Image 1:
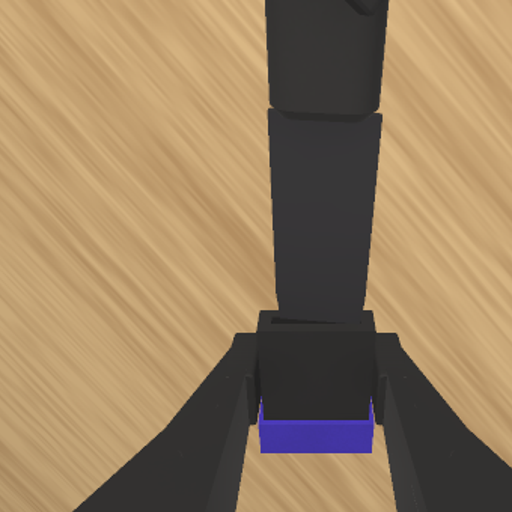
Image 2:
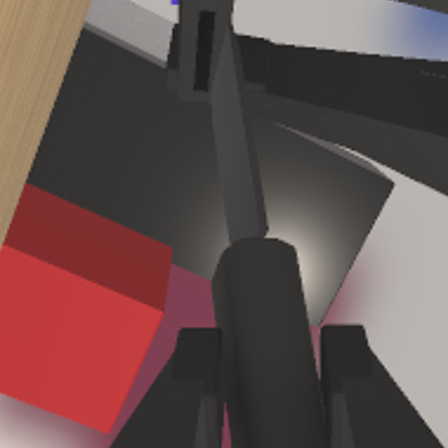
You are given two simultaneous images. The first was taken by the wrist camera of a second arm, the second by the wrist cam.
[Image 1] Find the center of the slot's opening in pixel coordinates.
(316, 320)

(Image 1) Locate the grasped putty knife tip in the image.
(320, 320)

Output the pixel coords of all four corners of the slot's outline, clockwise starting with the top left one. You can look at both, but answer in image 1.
(271, 316), (360, 316), (361, 323), (270, 323)

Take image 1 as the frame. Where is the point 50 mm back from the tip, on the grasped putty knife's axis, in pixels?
(324, 113)

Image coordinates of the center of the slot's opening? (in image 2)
(203, 53)

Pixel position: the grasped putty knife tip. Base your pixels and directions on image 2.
(221, 59)

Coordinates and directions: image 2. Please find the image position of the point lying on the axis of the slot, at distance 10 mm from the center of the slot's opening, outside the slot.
(204, 90)

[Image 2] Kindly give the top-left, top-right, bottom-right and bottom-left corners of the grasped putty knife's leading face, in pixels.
(228, 23), (232, 23), (214, 92), (210, 92)

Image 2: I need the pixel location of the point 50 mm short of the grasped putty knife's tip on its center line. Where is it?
(251, 259)

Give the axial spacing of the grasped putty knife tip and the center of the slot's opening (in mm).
2 mm

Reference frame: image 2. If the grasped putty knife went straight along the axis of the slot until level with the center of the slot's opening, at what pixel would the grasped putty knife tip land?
(220, 51)

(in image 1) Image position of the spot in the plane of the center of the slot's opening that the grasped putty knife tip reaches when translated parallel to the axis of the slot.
(320, 327)

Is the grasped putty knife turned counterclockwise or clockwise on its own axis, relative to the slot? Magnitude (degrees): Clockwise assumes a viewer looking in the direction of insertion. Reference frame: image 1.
clockwise, 6 degrees

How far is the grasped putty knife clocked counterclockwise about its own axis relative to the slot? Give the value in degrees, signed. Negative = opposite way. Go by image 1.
-6

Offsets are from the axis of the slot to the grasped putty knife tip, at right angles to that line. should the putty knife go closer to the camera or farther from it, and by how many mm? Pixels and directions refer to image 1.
farther from the camera, 4 mm

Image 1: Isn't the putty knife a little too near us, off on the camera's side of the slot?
Yes

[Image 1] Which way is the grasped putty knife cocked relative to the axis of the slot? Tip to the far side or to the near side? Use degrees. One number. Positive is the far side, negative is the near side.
6

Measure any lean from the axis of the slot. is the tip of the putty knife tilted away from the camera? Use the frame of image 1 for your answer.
yes

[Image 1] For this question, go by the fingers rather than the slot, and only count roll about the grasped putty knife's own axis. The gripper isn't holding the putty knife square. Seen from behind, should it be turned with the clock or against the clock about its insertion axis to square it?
It should be turned against the clock.

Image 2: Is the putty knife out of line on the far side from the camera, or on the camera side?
On the camera side, 1 mm.
